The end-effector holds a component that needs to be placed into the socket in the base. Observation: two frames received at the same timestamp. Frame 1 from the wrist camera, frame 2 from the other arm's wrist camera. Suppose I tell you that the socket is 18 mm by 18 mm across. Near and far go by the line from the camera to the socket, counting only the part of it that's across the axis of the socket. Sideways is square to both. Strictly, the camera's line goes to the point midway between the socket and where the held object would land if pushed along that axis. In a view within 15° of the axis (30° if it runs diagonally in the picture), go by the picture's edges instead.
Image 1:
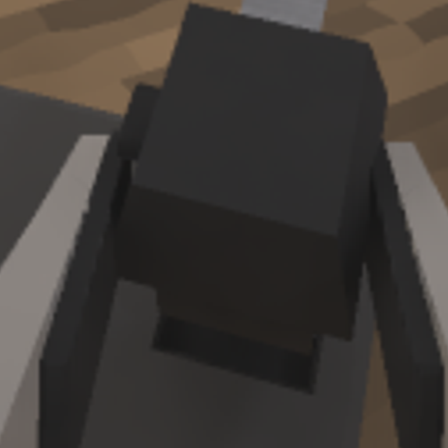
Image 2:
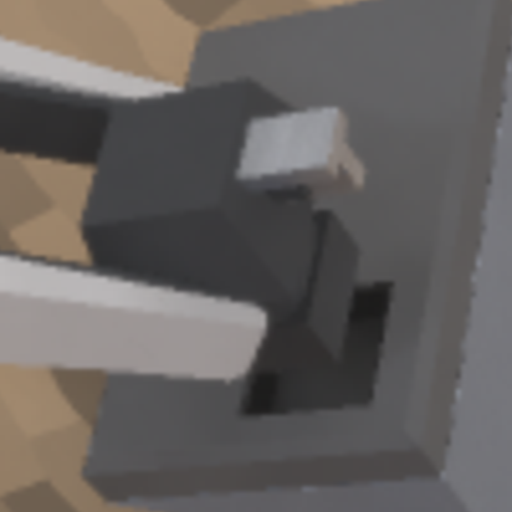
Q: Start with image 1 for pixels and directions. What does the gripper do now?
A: It's lined up and straight, so slide it straight in.
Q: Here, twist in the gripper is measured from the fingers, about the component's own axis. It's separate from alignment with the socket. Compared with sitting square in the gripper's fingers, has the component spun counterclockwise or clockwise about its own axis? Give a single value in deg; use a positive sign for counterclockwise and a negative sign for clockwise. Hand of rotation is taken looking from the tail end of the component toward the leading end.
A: -13
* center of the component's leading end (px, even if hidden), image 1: [251, 254]
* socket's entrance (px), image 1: [250, 281]
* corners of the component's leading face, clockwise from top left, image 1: [202, 167], [333, 200], [307, 352], [163, 312]
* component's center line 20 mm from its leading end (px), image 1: [254, 177]
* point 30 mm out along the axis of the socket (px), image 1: [254, 169]
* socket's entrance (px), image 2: [315, 349]
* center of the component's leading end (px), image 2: [291, 316]
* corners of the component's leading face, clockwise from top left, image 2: [247, 271], [359, 256], [338, 363], [222, 376]
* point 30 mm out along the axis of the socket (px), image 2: [210, 213]
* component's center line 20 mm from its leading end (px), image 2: [220, 224]
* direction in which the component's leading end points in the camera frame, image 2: [0.49, 0.61, 0.63]
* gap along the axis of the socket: 7.6 mm
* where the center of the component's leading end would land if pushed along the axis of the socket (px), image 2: [317, 348]
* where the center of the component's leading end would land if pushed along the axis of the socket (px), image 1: [250, 279]
